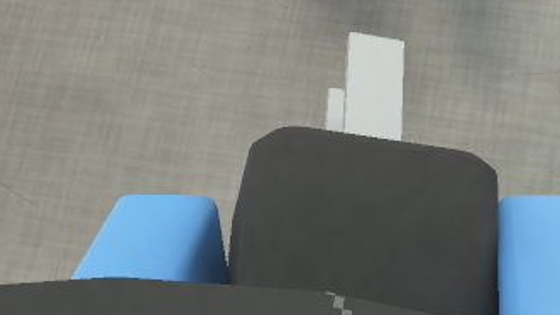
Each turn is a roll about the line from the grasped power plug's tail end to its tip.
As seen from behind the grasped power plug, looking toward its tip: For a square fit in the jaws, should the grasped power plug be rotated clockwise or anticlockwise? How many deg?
18° anticlockwise
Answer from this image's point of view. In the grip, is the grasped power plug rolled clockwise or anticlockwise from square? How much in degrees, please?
18° clockwise
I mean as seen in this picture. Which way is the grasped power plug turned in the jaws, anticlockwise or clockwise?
clockwise
